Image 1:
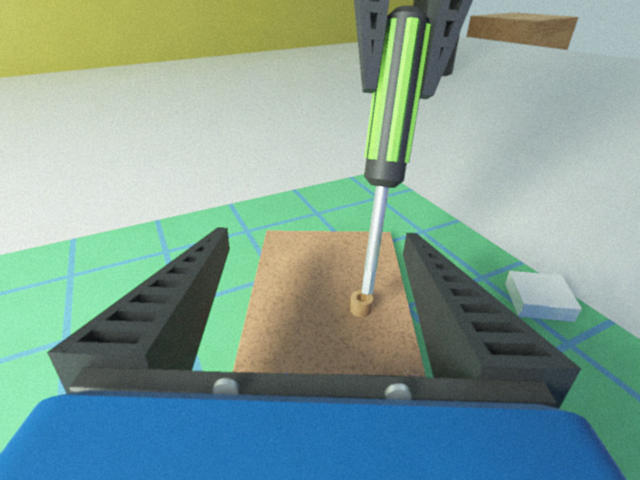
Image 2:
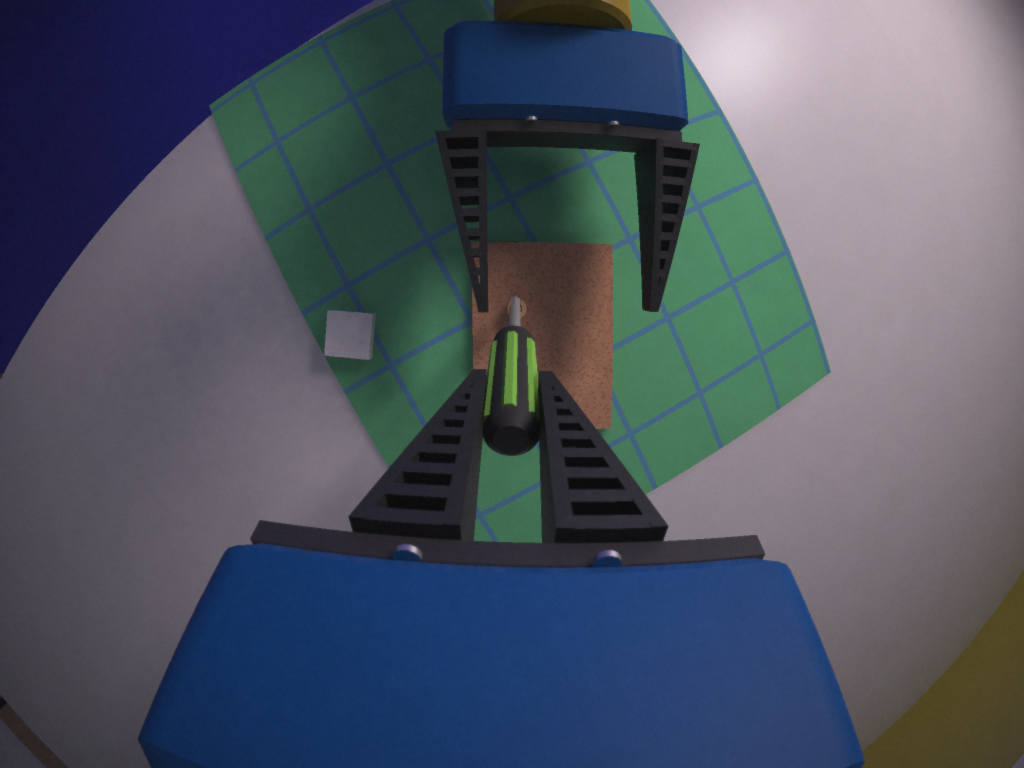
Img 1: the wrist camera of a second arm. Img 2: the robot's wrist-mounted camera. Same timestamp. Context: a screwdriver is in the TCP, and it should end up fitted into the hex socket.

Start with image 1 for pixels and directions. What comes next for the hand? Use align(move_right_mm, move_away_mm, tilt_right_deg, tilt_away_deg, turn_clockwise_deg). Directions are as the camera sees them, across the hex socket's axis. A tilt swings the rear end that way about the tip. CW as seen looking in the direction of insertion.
align(-2.0, 3.3, -3, -23, -1)

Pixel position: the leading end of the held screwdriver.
[367, 292]

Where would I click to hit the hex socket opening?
[362, 297]

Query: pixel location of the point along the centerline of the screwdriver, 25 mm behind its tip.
[375, 234]

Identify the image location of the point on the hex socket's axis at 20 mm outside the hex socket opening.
[365, 261]

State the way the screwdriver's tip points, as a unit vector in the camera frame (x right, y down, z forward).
[-0.11, 0.97, 0.22]

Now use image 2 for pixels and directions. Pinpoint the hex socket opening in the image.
[516, 308]

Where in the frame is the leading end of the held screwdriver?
[515, 300]

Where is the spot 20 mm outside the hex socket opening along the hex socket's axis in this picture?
[521, 308]

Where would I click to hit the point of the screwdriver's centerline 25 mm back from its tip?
[514, 321]

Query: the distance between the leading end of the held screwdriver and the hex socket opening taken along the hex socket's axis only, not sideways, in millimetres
6.1

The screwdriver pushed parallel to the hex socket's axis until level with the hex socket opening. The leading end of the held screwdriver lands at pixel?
[513, 301]

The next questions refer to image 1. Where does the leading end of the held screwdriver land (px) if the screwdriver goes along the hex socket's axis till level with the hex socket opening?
[366, 303]

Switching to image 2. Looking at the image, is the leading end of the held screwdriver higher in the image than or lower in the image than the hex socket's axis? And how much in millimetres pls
3.6 mm higher

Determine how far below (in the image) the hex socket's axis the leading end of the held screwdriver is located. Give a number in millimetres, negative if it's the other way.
-3.6
